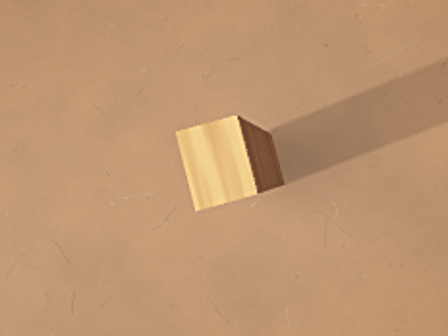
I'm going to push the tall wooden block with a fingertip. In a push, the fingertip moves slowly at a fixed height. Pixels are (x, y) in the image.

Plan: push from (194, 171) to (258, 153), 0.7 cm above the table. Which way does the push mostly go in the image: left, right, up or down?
right

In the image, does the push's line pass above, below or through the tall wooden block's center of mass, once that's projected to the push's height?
Above it

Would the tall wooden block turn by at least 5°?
Yes.
